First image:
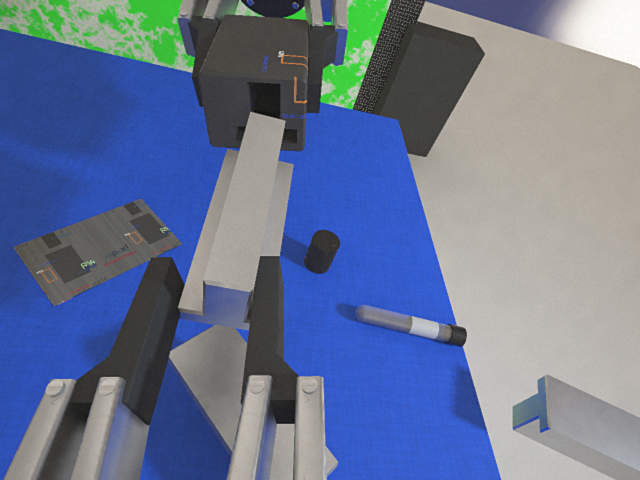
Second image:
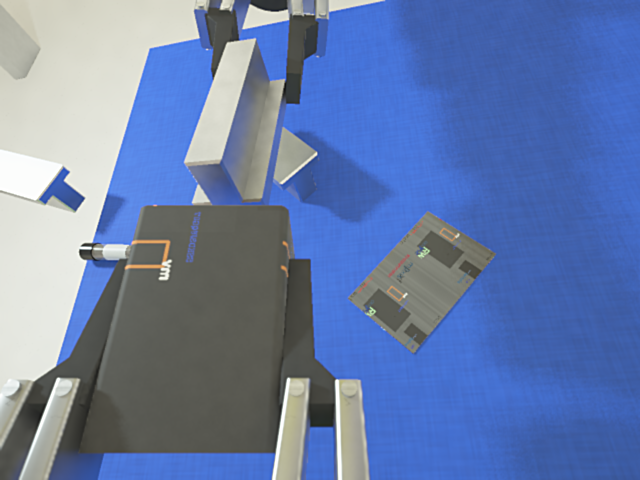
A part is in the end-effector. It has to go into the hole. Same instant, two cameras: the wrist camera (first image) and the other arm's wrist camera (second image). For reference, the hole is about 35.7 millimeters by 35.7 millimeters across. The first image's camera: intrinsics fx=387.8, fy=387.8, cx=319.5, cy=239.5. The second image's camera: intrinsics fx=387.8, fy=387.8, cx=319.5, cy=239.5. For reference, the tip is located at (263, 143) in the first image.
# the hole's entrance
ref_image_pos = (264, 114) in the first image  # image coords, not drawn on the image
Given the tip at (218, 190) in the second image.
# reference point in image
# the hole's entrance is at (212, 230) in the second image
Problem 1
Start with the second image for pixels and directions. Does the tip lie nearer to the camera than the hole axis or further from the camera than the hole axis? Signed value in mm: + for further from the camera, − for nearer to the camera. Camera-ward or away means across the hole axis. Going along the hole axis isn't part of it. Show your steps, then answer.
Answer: The second image: tip at (218, 190), hole at (212, 230)
The first image: tip at (263, 143), hole at (264, 114)
Let g be the gap along the axis, d the offset away from the second image's camera, and s the offset to the right in the second image
s ≈ -0.1 mm
In the second image it looks 18.5 mm out along the axis: 0.88 g - 0.47 d = 18.5
In the first image it looks 14.1 mm out along the axis: 0.52 g + 0.76 d + 0.4 s = 14.1
Solving: g = 22.7 mm, d = 3.1 mm
So: +3.1
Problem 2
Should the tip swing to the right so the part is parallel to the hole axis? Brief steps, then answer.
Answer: Tip at (218, 190)
50 mm back along its center line: (238, 118)
If it were straight, that would be at (230, 110)
The difference has a component of 9.4 px to the right
At about 1.99 px/mm, that's 9.4 / 1.99 = 4.7 mm
Its tail end leans asin(4.7 / 50) = 5° that way, so its tip points to the left
So: Yes
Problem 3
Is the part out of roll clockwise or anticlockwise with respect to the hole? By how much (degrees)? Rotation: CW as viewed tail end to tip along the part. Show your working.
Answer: Across its tip, its midline runs from (185, 193) to (253, 188)
Matched to the hole, that would run from (182, 188) to (255, 192)
So it's rolled about 11° clockwise
So: Clockwise, 11°
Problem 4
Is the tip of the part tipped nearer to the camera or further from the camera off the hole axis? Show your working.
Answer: Tip at (218, 190)
50 mm back along its center line: (238, 118)
If it were straight, that would be at (230, 110)
The difference has a component of 5.2 px further from the camera
At about 1.4 px/mm, that's 5.2 / 1.4 = 3.7 mm
Its tail end leans asin(3.7 / 50) = 4° that way, so its tip points nearer to the camera
So: Nearer
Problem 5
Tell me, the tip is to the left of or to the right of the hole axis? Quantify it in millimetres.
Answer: Left, 0.1 mm
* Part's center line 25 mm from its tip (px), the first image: (255, 177)
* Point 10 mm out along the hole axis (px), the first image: (263, 124)
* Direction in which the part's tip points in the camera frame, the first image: [0.07, -0.80, 0.59]
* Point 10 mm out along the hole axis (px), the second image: (215, 210)
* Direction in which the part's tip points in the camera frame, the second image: [-0.07, 0.83, -0.55]
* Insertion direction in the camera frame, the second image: [0.00, 0.89, -0.47]
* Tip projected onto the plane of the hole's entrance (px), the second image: (212, 234)
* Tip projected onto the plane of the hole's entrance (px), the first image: (267, 119)
